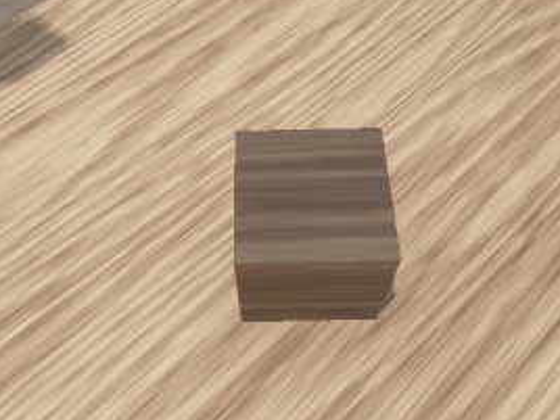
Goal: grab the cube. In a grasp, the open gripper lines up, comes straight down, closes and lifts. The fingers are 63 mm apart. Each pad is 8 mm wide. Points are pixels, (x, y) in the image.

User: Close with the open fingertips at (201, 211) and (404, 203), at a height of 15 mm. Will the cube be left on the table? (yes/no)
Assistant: no
